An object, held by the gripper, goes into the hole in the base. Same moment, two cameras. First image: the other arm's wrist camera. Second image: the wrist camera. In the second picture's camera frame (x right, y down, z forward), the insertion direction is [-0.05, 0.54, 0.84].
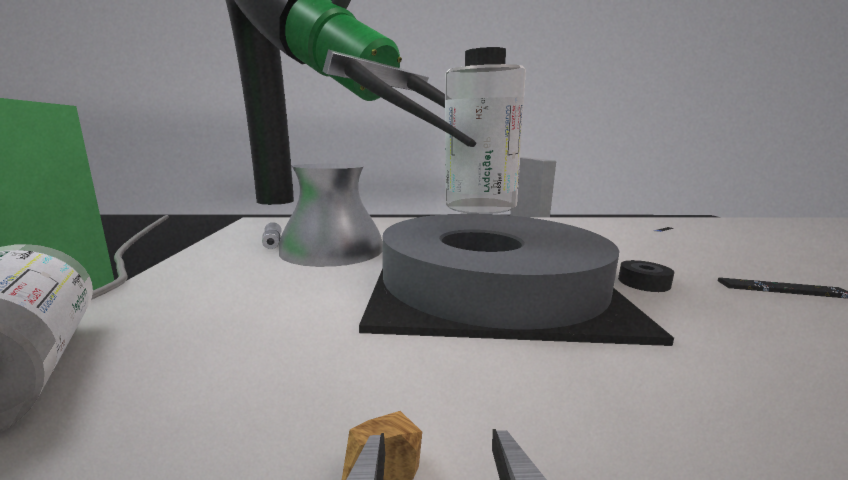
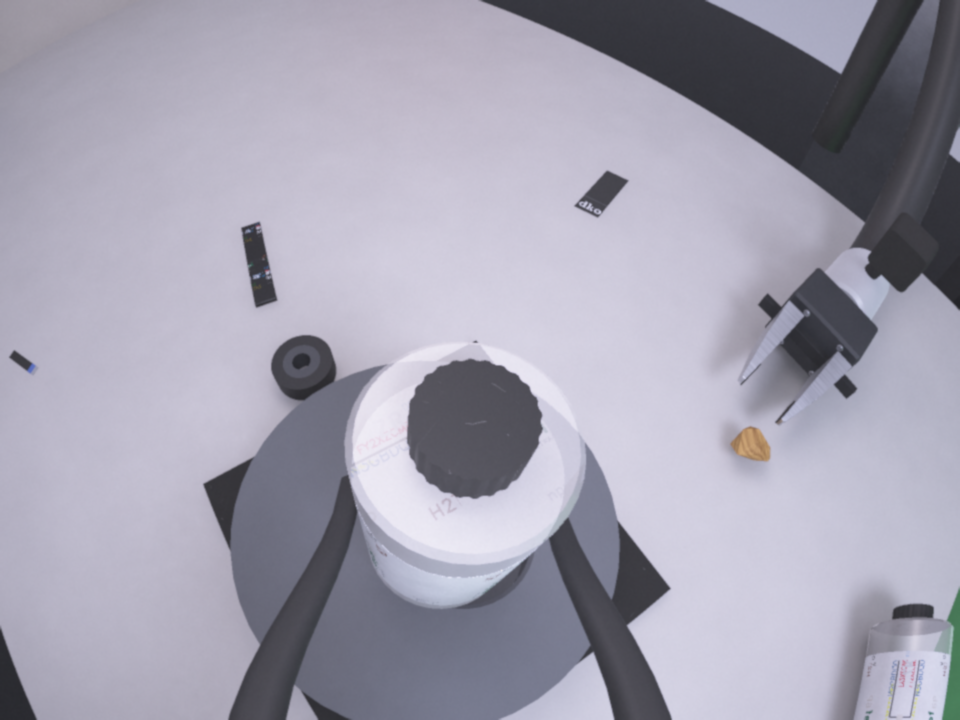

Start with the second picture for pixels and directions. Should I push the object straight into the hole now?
Not yet. Swing the object's tail end 5° to the left, pivoting on its lower end. Move the object 10 mm to the right and 8 mm toward the top of the picture. Then slide it straight in.
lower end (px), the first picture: (480, 205)
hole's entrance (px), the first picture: (481, 239)
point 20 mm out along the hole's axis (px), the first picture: (482, 215)
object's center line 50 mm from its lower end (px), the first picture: (482, 142)
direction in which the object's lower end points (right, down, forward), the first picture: [0.03, 0.94, 0.34]
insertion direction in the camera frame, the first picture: [-0.02, 0.96, 0.27]
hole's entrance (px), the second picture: (462, 537)
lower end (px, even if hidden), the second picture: (438, 540)
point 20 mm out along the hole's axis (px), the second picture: (464, 526)
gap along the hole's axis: 26 mm
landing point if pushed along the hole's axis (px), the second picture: (439, 552)
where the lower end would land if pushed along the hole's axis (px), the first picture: (478, 235)

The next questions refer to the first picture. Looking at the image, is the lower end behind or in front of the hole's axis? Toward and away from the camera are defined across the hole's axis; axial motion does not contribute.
behind
